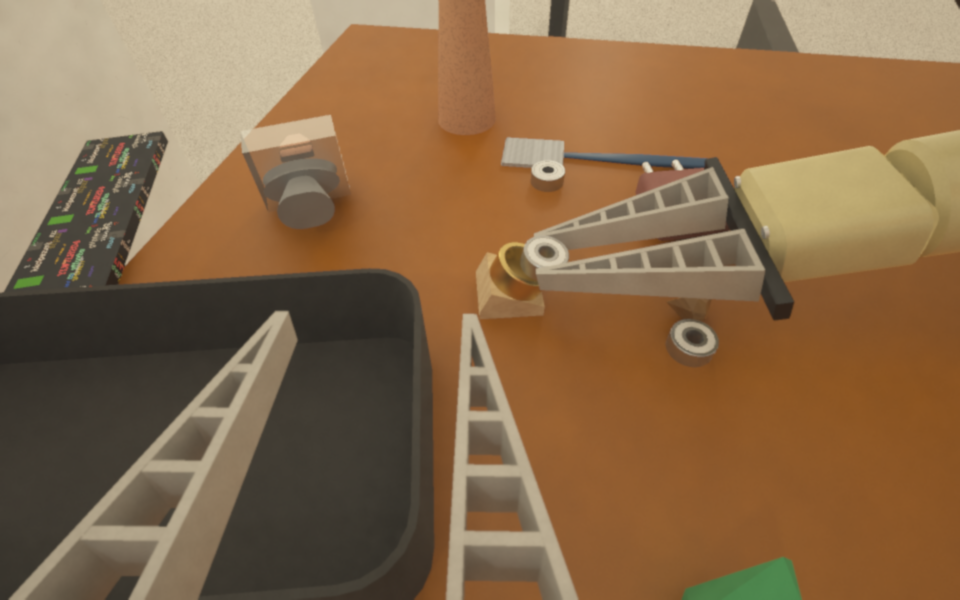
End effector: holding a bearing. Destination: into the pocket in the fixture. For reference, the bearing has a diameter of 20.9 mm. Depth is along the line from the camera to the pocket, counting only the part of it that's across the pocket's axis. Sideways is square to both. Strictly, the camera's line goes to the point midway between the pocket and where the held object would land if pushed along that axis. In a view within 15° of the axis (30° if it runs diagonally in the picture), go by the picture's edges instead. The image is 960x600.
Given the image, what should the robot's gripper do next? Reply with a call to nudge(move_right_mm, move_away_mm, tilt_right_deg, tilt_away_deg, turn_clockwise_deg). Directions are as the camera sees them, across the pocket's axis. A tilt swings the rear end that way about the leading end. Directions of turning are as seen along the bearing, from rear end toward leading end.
nudge(-6.7, 0.8, 11, 12, 0)

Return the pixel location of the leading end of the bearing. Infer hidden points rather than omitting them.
(542, 264)

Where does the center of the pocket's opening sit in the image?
(526, 263)

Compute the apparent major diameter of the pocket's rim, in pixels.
44

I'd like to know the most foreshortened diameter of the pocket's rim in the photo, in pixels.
27

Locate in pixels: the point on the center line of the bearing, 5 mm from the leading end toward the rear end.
(544, 257)

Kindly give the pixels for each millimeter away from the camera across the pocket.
1.3

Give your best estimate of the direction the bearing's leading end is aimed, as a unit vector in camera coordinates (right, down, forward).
[-0.13, 0.59, 0.79]

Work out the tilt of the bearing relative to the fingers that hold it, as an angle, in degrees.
68

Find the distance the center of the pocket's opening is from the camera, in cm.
23.8 cm

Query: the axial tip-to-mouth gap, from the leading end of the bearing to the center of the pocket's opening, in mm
5.1

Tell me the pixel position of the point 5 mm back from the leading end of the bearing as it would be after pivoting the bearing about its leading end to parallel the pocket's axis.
(547, 257)

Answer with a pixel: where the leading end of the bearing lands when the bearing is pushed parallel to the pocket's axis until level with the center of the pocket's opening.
(537, 271)
